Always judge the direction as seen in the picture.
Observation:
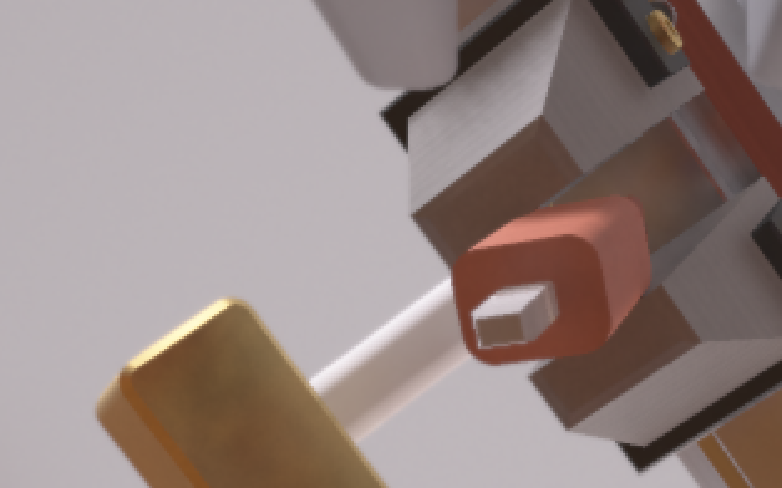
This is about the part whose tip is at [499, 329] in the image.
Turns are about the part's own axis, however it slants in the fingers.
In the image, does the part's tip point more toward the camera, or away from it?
toward
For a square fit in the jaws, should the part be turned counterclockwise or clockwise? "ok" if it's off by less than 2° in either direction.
counterclockwise
